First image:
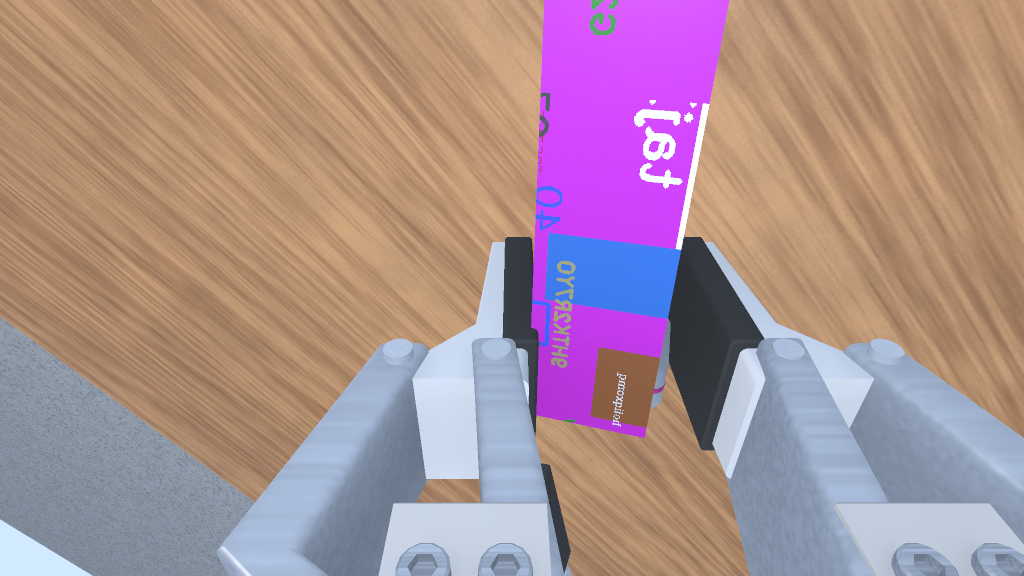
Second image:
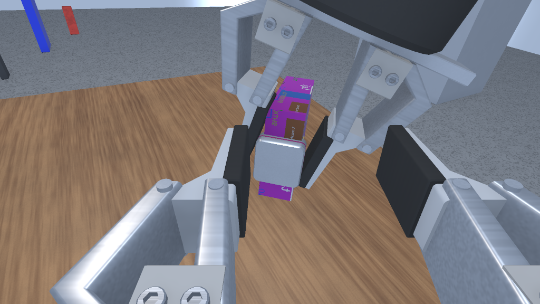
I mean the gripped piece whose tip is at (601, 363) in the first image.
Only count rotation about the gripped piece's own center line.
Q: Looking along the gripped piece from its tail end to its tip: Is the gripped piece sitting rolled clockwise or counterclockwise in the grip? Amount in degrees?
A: clockwise, 16°
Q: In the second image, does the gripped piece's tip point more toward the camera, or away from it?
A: toward
